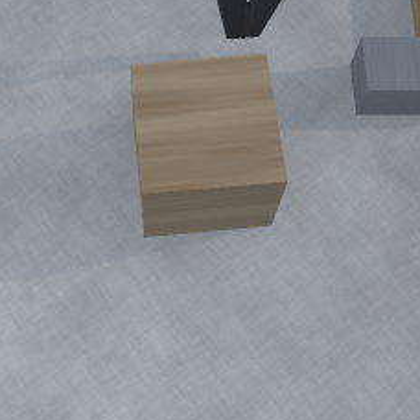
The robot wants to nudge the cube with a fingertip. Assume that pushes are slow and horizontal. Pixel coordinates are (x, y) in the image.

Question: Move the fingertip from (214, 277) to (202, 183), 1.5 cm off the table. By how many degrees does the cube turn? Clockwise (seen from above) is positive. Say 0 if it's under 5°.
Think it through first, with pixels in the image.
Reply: In the image, it goes mostly up.
The center of mass is at (203, 147). Projected to the push's height, it's at (201, 160).
The push's line passes through the center of mass.
Pushing up, through the center of mass, slides it with almost no turn.
Answer: 0
